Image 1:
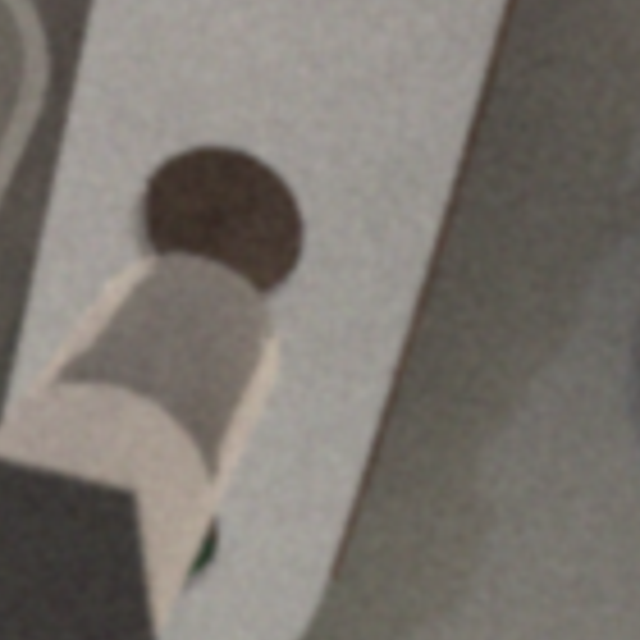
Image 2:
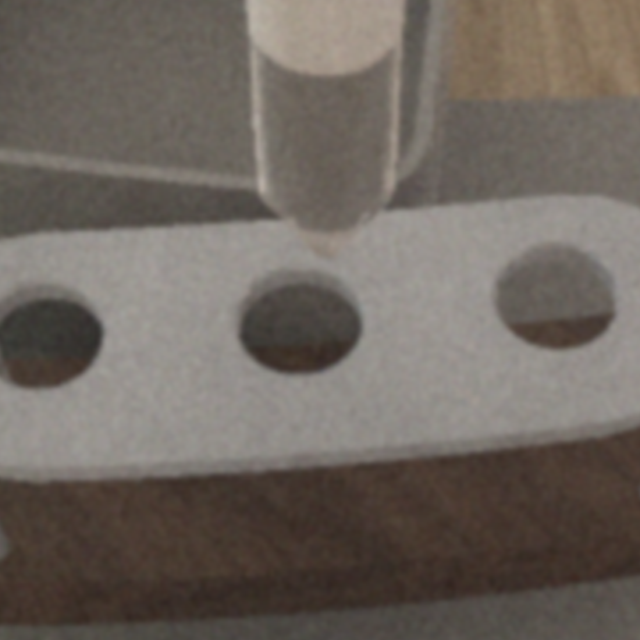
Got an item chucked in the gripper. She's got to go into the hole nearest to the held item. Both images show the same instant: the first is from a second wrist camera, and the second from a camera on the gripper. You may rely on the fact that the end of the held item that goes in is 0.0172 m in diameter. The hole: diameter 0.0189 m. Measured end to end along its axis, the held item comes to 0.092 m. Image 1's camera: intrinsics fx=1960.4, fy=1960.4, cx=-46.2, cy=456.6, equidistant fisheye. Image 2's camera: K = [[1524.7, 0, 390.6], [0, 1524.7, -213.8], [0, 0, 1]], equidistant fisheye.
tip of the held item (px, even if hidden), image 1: (216, 289)
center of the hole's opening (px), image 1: (217, 230)
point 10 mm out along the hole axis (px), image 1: (197, 262)
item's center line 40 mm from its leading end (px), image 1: (114, 460)
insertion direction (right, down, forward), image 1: [0.33, -0.42, 0.84]
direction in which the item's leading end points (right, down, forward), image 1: [0.31, -0.40, 0.86]
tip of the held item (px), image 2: (326, 245)
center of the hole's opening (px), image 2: (299, 319)
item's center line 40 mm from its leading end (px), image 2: (325, 50)
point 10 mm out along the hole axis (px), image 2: (296, 283)
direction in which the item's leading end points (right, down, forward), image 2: [-0.03, 0.78, 0.63]
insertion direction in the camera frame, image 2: [0.00, 0.78, 0.62]
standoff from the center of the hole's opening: 25.8 mm
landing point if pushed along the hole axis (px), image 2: (332, 342)
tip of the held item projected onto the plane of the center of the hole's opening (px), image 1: (266, 205)

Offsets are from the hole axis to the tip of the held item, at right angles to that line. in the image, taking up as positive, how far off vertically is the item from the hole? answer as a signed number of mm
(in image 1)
+3.6 mm

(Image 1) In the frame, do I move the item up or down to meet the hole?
down

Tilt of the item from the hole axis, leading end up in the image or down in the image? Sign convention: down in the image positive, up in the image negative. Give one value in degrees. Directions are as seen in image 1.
+1.5

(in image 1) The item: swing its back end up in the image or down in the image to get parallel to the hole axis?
down
